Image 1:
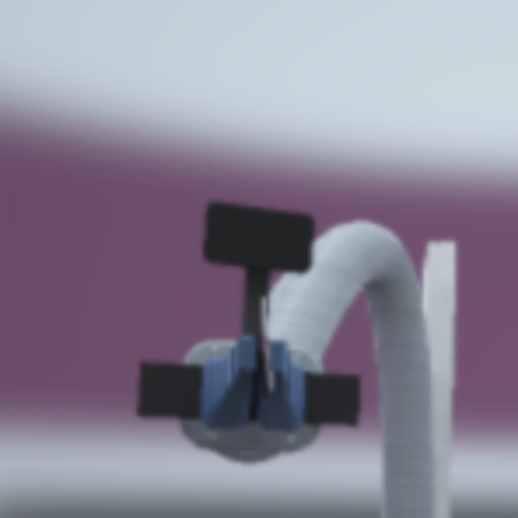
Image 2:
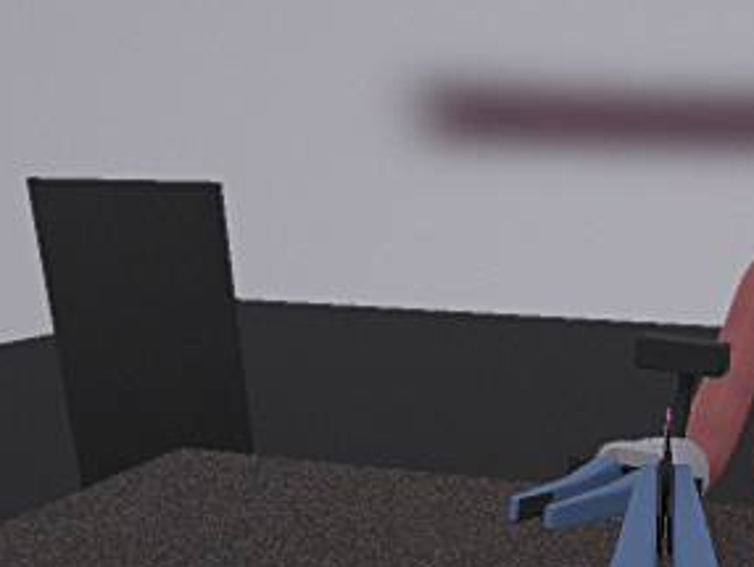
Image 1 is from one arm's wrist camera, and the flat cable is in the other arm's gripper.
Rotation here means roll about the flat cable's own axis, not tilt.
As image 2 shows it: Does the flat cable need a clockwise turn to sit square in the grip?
No
